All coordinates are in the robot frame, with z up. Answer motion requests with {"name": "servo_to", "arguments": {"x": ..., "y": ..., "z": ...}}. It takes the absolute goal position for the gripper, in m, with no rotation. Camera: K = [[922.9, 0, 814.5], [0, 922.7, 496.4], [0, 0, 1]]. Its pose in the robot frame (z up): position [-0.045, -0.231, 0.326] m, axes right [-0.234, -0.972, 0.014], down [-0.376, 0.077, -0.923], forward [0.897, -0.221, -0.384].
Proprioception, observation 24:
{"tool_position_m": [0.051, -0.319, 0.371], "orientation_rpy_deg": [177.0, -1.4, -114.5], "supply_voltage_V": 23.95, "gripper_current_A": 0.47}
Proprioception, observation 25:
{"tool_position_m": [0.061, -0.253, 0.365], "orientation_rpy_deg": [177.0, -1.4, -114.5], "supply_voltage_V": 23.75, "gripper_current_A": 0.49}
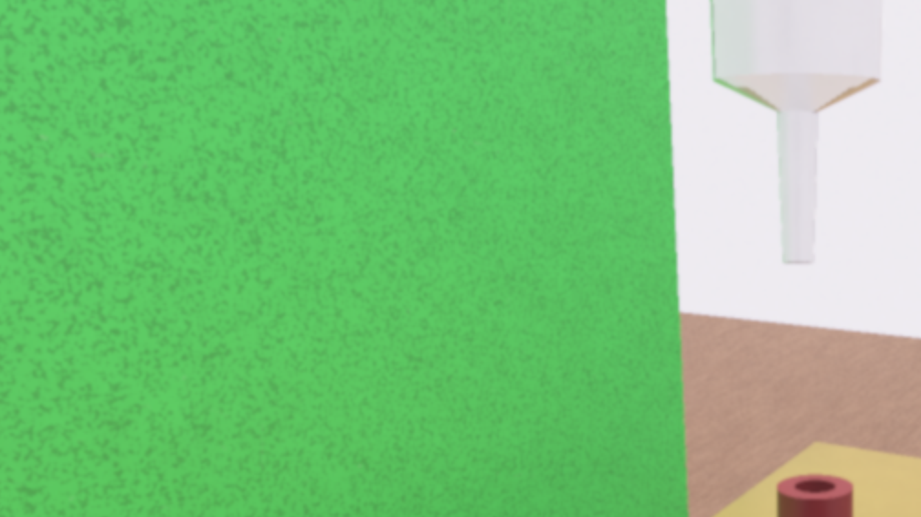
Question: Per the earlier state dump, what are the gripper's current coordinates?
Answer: [0.061, -0.253, 0.365]
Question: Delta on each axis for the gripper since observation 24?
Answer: [0.010, 0.066, -0.006]
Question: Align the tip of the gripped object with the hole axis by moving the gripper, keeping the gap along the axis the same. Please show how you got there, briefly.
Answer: Now at [0.061, -0.253, 0.365]
Move by [-0.005, -0.001, 0.000]
x: 0.061 - 0.005 = 0.056
y: -0.253 - 0.001 = -0.254
z: 0.365 + 0.000 = 0.365
Answer: {"name": "servo_to", "arguments": {"x": 0.056, "y": -0.254, "z": 0.365}}
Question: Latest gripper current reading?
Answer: 0.49 A
